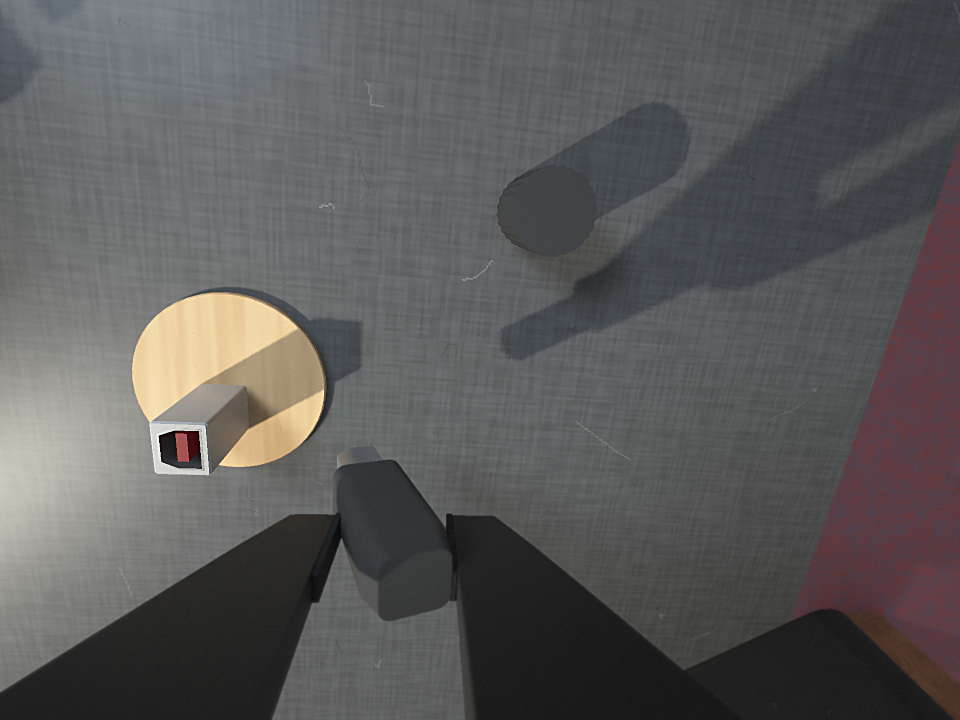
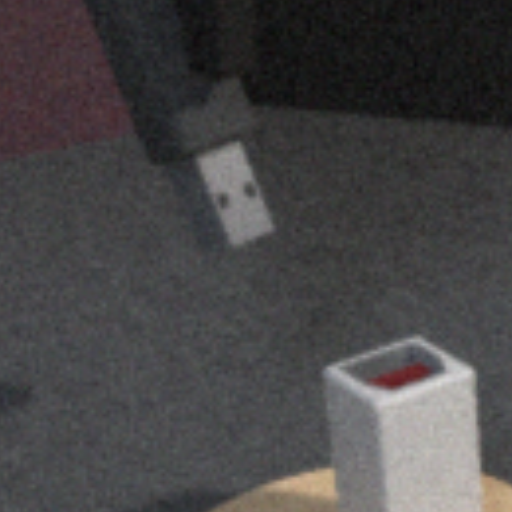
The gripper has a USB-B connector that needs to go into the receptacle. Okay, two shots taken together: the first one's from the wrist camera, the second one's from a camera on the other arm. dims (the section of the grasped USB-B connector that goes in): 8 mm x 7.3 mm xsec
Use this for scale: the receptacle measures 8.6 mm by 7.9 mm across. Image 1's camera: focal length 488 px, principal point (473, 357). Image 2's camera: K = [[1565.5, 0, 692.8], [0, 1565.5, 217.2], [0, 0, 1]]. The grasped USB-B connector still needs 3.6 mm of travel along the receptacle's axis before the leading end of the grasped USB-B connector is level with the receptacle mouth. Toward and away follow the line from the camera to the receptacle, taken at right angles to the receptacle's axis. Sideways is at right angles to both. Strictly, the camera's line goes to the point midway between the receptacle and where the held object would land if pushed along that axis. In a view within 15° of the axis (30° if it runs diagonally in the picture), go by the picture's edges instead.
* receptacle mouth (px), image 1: (180, 449)
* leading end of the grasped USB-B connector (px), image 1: (355, 465)
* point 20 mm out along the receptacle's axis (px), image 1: (122, 505)
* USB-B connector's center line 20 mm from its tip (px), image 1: (376, 507)
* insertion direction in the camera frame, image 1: [-0.09, -0.29, 0.95]
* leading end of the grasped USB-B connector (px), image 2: (242, 241)
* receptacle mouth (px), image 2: (398, 368)
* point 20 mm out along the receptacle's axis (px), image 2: (382, 188)
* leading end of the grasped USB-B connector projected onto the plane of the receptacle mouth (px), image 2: (245, 269)
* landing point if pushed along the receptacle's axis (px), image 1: (357, 456)
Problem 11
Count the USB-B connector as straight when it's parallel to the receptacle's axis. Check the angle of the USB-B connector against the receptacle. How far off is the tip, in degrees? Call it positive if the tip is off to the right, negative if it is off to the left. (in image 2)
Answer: +15°
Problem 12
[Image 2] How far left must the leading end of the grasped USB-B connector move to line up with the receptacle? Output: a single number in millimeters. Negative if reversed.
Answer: -15
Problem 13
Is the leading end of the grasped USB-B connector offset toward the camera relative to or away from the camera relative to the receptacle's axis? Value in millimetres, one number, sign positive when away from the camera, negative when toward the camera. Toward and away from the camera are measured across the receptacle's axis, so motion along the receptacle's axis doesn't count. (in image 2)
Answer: 32
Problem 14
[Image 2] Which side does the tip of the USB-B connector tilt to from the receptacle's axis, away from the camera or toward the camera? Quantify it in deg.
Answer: 13° toward
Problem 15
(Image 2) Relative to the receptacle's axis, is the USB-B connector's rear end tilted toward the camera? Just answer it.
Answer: no
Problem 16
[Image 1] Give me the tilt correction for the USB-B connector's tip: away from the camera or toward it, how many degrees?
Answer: Toward the camera, 16°
